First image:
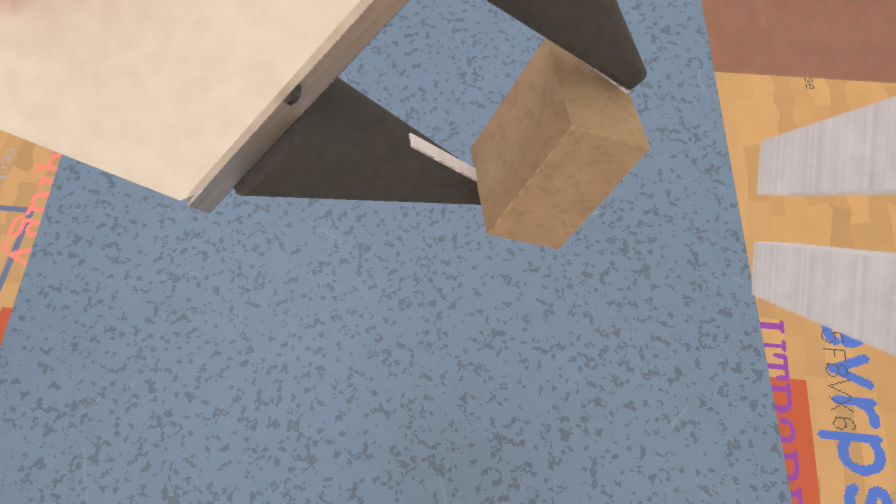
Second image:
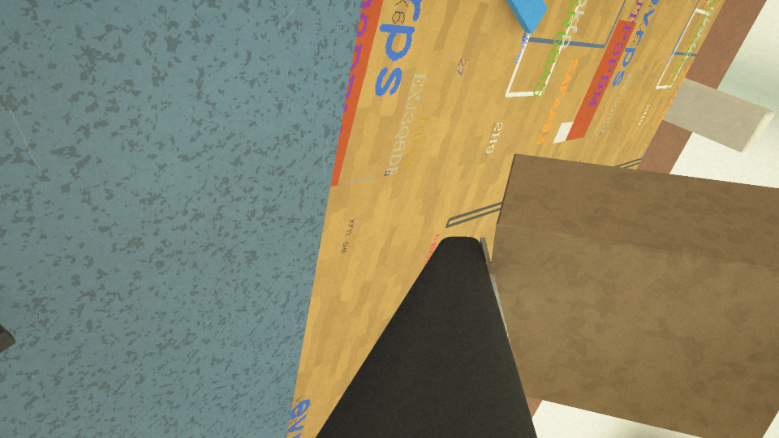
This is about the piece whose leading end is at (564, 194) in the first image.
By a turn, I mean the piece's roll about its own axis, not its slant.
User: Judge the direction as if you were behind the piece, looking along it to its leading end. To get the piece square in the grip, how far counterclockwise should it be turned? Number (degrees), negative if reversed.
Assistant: 16
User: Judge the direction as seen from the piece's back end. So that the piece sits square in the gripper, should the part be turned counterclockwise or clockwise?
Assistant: Counterclockwise
